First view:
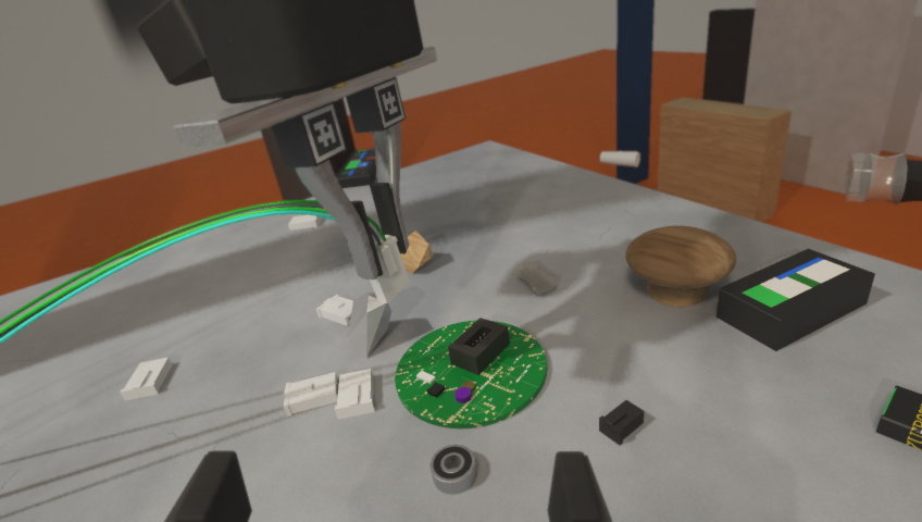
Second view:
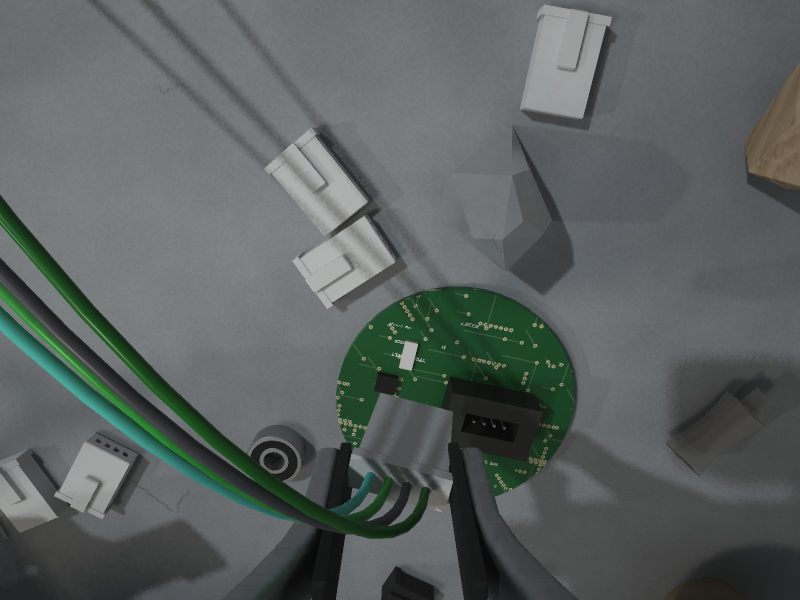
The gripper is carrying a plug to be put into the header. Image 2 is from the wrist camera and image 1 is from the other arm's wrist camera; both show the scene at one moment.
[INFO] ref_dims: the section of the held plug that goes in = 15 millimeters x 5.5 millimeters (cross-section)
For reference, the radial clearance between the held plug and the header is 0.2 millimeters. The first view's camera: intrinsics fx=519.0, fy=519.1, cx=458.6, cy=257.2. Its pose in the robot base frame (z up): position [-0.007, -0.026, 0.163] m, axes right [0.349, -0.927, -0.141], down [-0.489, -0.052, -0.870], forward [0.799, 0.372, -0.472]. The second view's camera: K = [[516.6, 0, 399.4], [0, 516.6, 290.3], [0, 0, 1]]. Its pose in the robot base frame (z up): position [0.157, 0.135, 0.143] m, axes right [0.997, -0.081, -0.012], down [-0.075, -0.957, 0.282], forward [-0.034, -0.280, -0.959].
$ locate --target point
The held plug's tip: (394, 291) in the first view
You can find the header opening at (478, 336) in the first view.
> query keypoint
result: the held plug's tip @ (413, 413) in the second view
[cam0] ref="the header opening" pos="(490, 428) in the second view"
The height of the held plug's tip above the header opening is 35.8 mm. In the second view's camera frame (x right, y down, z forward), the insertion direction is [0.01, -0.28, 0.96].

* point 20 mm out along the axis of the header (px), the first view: (472, 301)
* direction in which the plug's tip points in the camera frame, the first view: [0.22, 0.81, 0.54]
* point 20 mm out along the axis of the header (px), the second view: (502, 471)
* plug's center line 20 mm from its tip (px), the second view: (400, 470)
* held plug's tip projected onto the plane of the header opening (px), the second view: (411, 345)
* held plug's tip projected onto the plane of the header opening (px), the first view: (409, 356)

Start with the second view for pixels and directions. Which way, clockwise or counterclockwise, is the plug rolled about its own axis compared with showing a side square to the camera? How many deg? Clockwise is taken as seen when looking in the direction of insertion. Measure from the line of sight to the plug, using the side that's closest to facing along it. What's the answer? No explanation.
clockwise, 1 degree

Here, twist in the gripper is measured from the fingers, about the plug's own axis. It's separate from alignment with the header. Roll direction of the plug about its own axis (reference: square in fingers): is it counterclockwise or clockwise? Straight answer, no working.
clockwise

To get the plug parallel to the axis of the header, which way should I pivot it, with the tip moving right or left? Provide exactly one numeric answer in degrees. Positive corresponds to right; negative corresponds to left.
-6

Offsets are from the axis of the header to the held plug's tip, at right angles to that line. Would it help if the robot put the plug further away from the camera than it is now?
Yes

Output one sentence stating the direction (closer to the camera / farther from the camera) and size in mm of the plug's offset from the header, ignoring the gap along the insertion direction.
The plug is 29 mm closer to the camera.

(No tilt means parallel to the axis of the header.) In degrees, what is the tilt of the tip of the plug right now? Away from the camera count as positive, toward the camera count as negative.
+3°

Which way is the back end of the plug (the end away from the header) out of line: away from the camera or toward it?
Toward it

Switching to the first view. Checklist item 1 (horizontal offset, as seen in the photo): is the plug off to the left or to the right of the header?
Left
